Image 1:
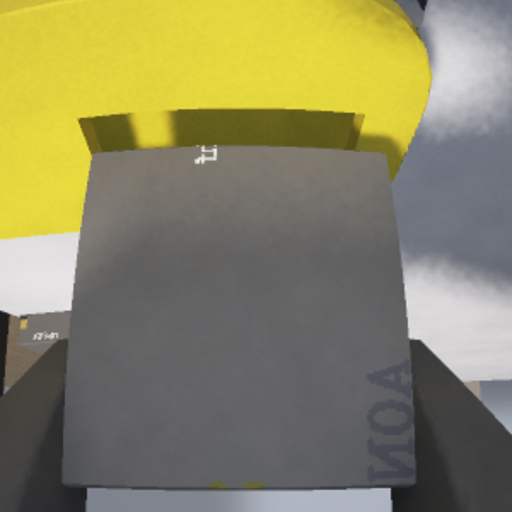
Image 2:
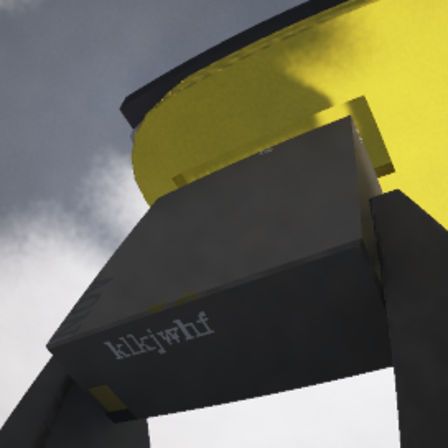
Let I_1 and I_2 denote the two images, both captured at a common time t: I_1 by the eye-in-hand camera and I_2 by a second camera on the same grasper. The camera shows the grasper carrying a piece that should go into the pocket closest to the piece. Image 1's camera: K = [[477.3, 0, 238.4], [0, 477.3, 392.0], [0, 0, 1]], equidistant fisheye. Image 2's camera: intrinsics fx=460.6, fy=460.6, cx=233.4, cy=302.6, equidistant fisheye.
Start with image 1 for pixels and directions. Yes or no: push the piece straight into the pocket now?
No. Swing the piece's rear end 4.9 deg nearer to the camera, pivoting on its leading end. Move the piece 2.7 mm to the left. Then push it straight in.

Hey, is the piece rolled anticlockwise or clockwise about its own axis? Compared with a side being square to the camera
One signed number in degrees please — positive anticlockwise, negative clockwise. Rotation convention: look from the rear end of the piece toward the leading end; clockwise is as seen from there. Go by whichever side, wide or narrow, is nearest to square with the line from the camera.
0.0
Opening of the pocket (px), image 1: (221, 146)
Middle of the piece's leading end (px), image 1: (238, 175)
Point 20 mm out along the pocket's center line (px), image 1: (219, 251)
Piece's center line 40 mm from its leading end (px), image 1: (238, 444)
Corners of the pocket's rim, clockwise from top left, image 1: (77, 118), (365, 114), (345, 182), (102, 184)
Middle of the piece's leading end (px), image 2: (265, 191)
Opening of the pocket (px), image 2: (280, 172)
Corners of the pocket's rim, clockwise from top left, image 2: (171, 178), (364, 94), (396, 172), (212, 239)
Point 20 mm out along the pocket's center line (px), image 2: (271, 224)
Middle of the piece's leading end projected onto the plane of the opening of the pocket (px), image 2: (269, 177)
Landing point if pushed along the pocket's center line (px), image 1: (238, 146)

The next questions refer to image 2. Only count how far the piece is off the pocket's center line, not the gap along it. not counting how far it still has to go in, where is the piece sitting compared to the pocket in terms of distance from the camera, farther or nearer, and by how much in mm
farther, 1.7 mm

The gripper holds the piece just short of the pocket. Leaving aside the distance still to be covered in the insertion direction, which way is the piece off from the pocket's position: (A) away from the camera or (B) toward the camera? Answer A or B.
A
